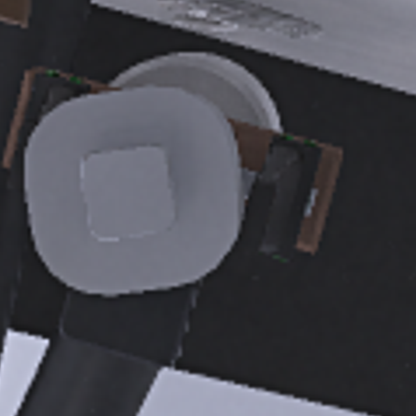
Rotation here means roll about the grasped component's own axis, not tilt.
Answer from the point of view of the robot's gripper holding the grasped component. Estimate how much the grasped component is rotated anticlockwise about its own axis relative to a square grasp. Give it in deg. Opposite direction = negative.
-24
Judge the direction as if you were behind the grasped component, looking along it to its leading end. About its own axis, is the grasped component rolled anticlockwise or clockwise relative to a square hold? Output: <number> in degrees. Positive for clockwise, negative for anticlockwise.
+24
